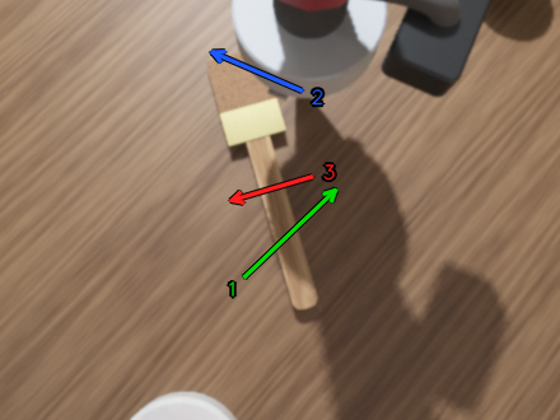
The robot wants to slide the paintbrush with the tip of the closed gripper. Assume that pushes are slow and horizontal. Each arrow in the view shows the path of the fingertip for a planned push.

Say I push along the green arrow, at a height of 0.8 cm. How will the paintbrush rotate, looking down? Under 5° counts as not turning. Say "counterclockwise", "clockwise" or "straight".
counterclockwise
